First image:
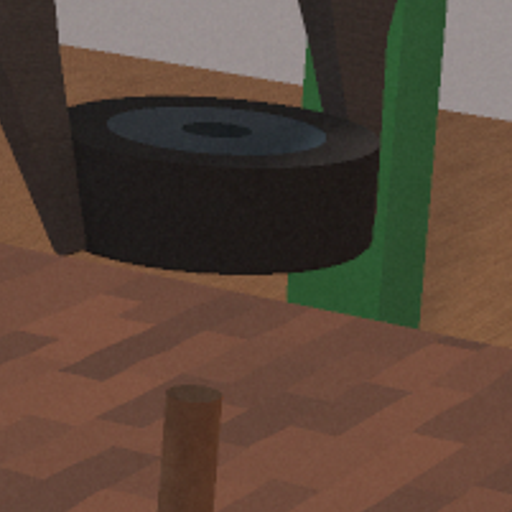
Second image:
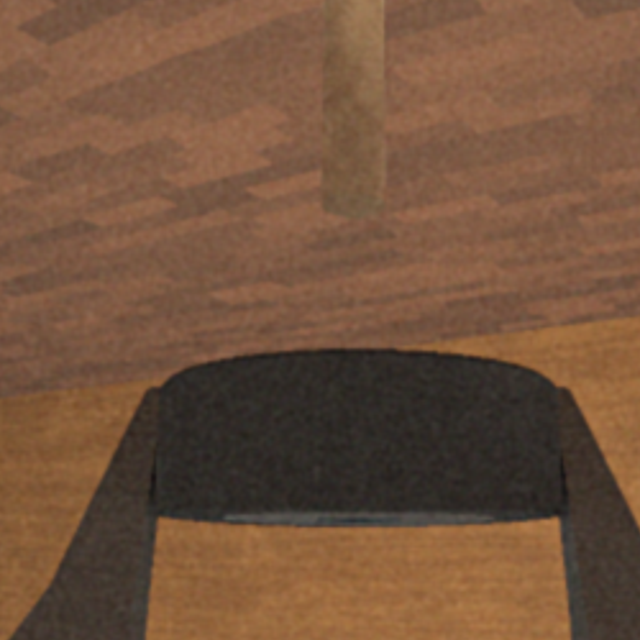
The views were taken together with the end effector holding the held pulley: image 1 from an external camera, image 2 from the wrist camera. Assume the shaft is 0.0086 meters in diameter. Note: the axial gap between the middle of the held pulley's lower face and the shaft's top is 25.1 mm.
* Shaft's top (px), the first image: (194, 393)
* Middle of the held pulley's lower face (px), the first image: (209, 232)
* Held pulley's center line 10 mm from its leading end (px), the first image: (214, 168)
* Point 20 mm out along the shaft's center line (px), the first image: (204, 265)
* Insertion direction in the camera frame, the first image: [-0.08, 0.99, 0.13]
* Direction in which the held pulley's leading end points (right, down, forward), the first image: [-0.08, 0.99, 0.12]
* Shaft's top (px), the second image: (353, 205)
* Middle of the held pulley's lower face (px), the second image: (358, 392)
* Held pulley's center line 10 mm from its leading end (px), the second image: (358, 472)
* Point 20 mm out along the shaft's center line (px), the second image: (353, 353)
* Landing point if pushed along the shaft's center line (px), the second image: (358, 204)
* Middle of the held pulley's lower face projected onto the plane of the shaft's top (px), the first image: (197, 392)
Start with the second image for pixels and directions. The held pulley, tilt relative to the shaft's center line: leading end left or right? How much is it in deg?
0.1° right
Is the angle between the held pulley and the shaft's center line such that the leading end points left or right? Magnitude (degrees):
0.1° right
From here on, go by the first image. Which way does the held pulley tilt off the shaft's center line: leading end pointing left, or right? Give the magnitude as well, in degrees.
0.2° right
